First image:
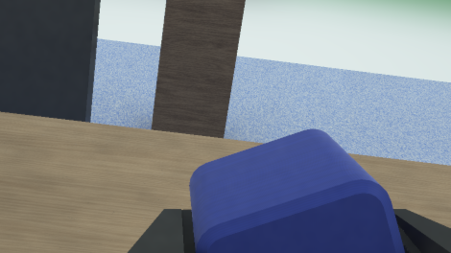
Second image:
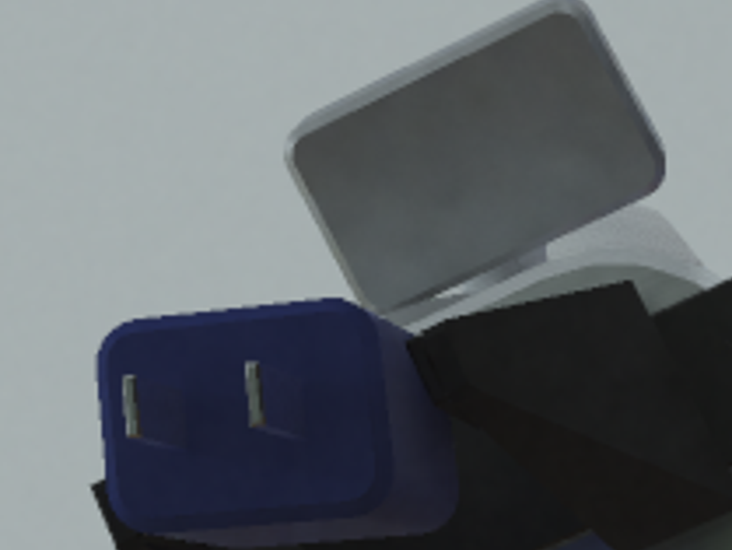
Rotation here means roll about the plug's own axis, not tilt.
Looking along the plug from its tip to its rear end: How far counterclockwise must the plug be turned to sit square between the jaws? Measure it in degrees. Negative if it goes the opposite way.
19.0

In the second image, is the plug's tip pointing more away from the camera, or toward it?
Toward

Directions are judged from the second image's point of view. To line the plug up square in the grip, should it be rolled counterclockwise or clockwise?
Counterclockwise
